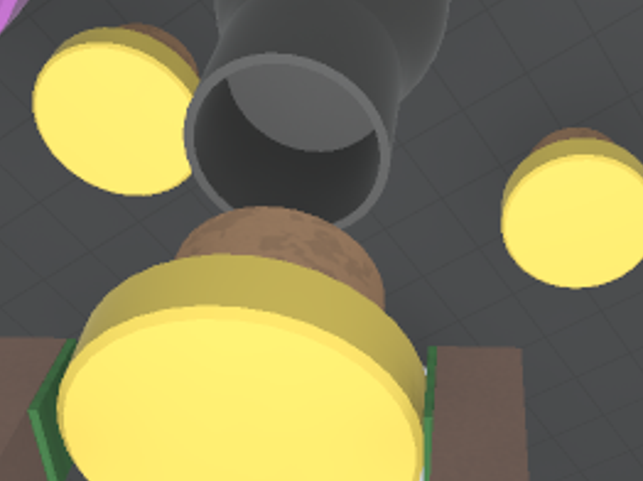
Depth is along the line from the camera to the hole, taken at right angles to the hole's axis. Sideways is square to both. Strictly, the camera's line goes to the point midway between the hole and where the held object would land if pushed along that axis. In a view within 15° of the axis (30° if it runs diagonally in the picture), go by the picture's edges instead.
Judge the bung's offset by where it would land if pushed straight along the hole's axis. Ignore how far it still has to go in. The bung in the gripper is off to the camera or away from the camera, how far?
To the camera, 2.8 mm.
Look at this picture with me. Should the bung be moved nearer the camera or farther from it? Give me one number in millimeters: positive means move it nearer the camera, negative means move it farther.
-2.8 mm
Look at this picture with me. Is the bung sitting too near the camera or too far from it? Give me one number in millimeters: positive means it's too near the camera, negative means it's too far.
+2.8 mm
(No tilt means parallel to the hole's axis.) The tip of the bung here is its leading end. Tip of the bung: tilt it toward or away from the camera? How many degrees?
Away, 3°
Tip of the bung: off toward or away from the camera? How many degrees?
Toward, 3°
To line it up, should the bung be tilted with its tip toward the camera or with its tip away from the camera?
Tilt it 3° with its tip away from the camera.
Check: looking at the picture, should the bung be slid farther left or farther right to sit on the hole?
Farther left
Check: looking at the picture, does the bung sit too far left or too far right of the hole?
Too far right
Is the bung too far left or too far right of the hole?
right
